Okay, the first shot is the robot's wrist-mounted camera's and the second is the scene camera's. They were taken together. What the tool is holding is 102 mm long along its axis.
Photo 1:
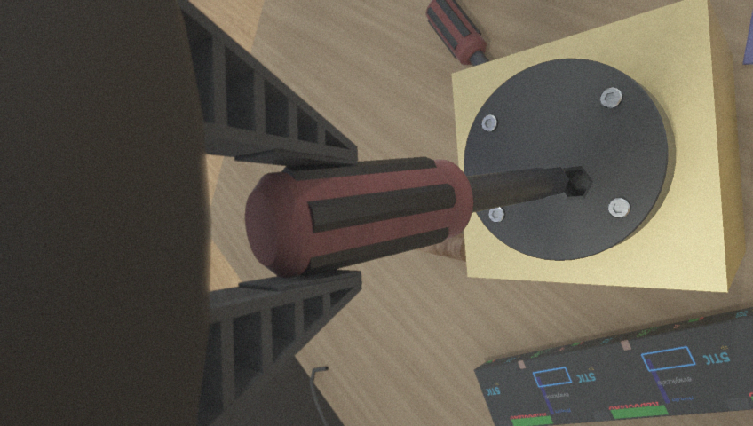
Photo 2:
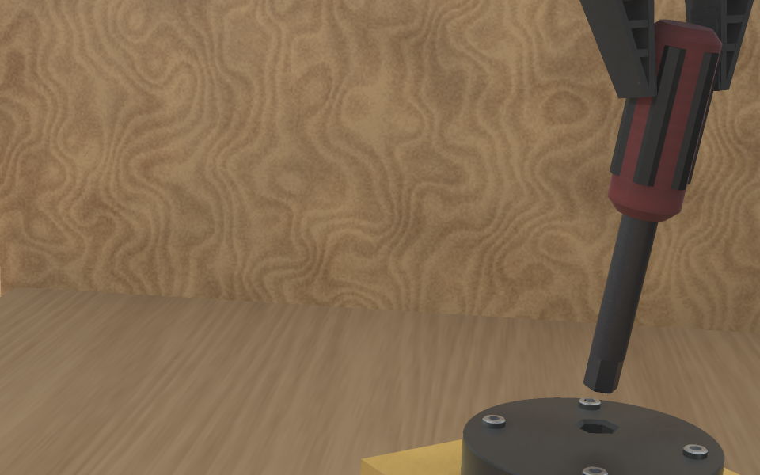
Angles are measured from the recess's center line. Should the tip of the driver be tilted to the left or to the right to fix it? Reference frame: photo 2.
The tip should be tilted to the right.
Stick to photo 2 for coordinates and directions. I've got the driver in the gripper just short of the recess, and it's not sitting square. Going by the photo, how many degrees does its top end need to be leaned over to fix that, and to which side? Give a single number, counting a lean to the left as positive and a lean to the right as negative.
8°
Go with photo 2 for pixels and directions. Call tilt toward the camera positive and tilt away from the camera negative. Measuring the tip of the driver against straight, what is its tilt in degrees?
-4°
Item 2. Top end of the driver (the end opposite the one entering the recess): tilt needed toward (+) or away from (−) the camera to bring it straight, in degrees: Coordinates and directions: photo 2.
-4°
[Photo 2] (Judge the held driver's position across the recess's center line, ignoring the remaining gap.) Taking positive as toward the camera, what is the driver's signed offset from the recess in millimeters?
+2 mm
